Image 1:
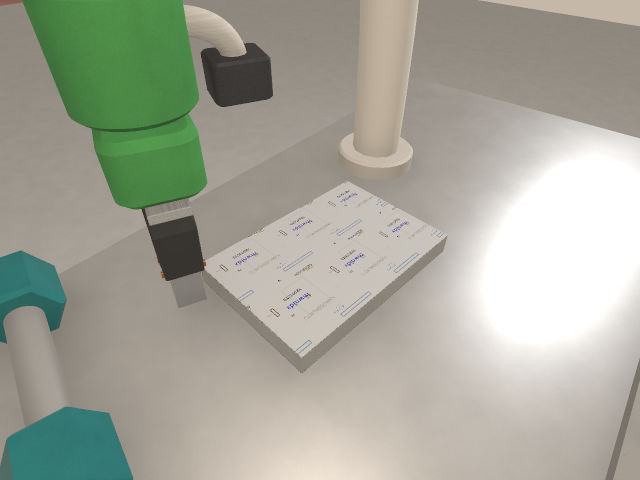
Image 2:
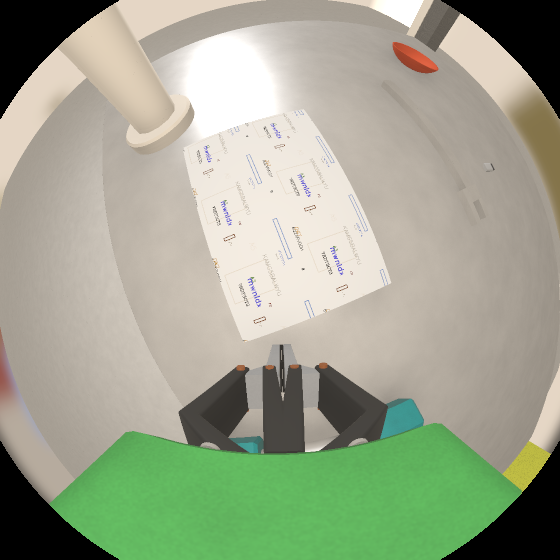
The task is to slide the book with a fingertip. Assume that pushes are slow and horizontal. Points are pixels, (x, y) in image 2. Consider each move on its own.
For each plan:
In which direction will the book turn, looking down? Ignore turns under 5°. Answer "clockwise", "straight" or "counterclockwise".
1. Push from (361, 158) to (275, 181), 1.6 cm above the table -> counterclockwise
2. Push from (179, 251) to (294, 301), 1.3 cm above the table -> counterclockwise
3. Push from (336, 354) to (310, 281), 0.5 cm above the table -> straight
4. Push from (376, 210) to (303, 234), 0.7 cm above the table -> clockwise
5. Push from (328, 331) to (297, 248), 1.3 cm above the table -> straight
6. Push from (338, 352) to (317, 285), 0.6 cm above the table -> straight
